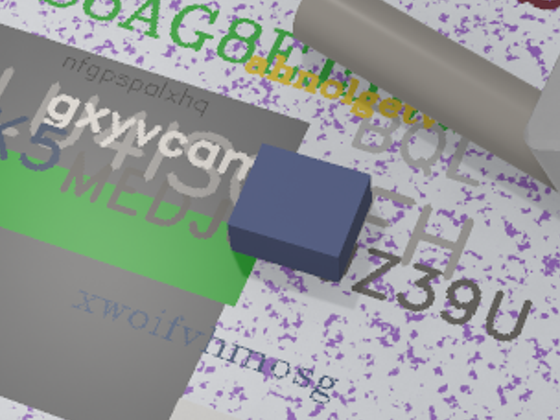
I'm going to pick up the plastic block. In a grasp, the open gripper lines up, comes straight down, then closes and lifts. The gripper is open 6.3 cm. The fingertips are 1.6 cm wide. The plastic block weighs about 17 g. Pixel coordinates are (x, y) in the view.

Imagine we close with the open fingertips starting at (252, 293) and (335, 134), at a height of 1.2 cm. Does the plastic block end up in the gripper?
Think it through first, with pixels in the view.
Way in: clear.
The fingers overlap it by 0.5 cm from their tips.
Width at the pads: 3.1 cm
Once gripped, the pads press on it head-on.
Weight: about 17 g
Center of mass: (300, 212), 0.1 cm horizontally from the middle of where it's gripped
The pads can hold that.
Answer: Yes
